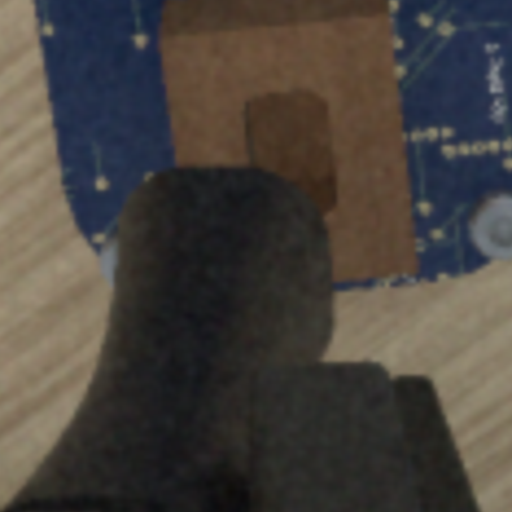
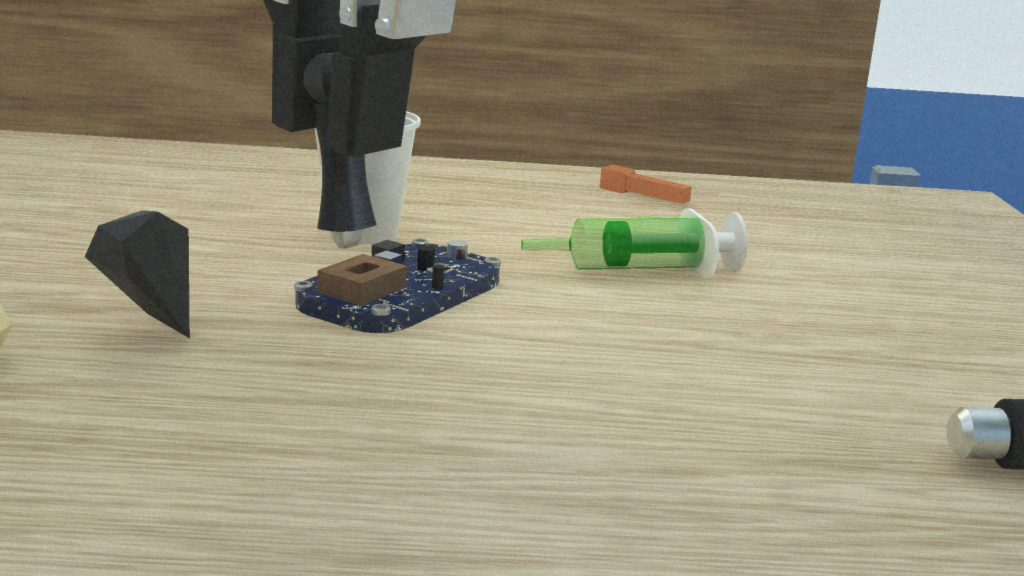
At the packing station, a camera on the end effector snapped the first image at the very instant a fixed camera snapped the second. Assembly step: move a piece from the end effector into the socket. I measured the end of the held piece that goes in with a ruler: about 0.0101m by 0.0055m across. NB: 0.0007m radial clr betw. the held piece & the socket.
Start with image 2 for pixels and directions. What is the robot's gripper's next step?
Swing the piece's rear end 4 degrees to the right and 6 degrees nearer to the camera, pivoting on its tip. Twist it 2 degrees anticlockwise, as seen from its rear end. Move the piece 5 mm to the right and 1 mm nearer to the camera. Then slide it straight in.
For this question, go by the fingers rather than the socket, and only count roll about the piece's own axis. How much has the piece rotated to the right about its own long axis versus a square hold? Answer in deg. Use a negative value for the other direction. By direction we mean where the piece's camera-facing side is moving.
+4
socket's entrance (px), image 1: (290, 157)
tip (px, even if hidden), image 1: (239, 233)
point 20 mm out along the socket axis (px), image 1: (288, 288)
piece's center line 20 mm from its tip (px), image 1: (195, 373)
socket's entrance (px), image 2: (362, 267)
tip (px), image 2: (348, 246)
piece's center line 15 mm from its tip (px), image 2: (345, 201)
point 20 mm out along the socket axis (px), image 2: (363, 210)
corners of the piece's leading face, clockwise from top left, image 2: (337, 247), (350, 243), (359, 244), (345, 248)
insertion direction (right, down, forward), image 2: [-0.06, 0.94, 0.34]
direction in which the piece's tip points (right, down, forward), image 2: [0.02, 0.97, 0.25]
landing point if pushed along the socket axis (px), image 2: (347, 266)
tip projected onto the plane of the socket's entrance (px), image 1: (242, 189)
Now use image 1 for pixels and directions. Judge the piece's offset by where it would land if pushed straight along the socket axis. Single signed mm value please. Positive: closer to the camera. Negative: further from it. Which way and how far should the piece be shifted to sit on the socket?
3
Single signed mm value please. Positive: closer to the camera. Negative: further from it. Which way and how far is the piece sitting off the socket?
-3
